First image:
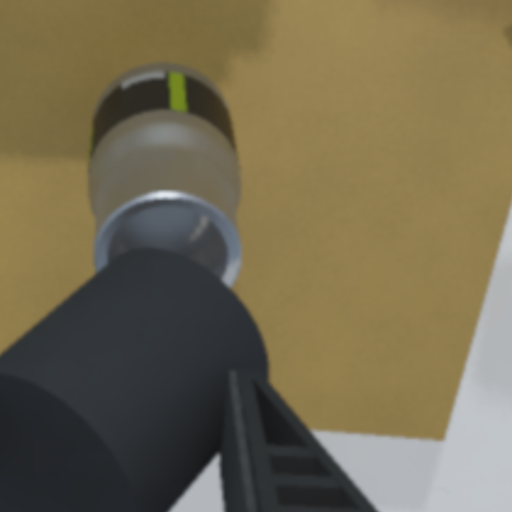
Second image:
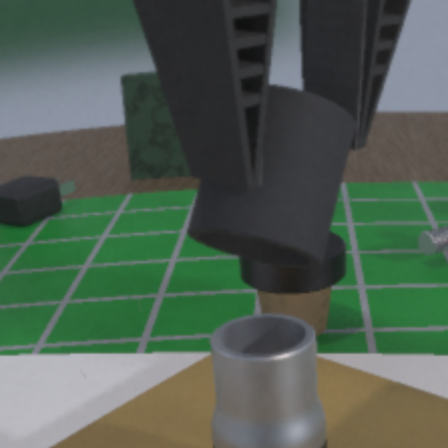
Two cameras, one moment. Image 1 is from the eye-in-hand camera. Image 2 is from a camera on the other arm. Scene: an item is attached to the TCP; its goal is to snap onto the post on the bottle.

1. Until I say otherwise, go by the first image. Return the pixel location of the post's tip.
(167, 258)
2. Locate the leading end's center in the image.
(179, 336)
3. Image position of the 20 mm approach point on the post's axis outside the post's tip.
(171, 349)
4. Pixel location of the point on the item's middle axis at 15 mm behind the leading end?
(108, 407)
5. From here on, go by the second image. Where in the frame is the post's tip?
(262, 334)
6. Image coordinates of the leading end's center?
(253, 249)
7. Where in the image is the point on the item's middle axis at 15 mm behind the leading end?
(273, 171)
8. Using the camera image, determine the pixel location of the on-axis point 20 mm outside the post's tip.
(256, 234)
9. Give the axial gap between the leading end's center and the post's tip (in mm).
17
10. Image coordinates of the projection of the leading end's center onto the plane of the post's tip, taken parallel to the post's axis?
(259, 336)
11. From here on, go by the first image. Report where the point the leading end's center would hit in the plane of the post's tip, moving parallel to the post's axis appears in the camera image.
(175, 259)
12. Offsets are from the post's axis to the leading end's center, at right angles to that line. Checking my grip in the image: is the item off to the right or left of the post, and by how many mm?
Right, 1 mm
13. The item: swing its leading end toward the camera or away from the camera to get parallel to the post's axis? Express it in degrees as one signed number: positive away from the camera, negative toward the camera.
1
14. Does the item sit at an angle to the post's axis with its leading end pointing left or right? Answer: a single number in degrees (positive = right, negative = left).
34
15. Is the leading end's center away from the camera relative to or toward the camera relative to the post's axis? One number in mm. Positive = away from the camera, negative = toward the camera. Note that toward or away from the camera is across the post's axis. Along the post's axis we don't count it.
0
